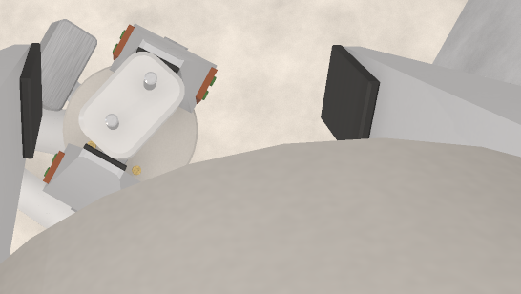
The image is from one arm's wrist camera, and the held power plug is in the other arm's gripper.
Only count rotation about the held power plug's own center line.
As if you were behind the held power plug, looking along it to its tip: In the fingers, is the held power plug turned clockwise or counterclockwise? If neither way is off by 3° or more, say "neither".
counterclockwise
